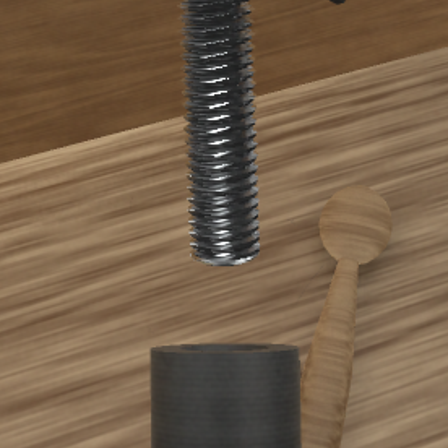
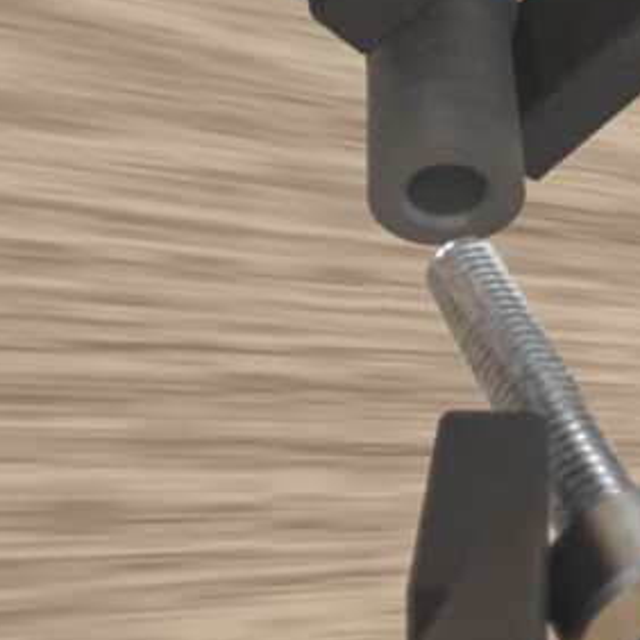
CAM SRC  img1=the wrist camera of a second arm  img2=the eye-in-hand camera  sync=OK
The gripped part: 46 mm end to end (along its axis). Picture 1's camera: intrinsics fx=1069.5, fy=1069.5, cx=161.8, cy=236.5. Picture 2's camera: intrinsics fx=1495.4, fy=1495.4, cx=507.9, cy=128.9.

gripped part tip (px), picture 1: (225, 255)
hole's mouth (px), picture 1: (224, 347)
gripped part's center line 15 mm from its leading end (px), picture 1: (220, 122)
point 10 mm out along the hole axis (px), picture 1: (222, 258)
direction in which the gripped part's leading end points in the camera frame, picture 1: [0.05, 0.95, 0.32]
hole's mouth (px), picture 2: (446, 196)
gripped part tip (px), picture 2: (461, 267)
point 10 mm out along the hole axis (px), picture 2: (451, 271)
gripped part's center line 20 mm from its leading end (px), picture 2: (535, 400)
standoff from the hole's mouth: 10 mm
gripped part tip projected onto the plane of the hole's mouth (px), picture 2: (456, 189)
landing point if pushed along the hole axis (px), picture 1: (226, 348)

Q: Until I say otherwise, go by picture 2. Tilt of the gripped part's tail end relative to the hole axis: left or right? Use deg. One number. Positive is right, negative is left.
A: 17

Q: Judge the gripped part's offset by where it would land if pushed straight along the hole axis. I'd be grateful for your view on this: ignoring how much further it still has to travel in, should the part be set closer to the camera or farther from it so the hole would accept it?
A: farther

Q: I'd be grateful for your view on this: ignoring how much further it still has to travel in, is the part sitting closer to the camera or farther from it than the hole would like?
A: closer

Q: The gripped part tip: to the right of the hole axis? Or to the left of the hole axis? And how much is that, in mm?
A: 1 mm right

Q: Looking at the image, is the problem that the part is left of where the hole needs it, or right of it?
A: It's right of it.

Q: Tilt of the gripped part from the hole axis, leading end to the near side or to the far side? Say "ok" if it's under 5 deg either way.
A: far side

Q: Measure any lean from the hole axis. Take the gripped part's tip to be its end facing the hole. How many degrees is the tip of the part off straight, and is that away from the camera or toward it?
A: 12°, away from the camera
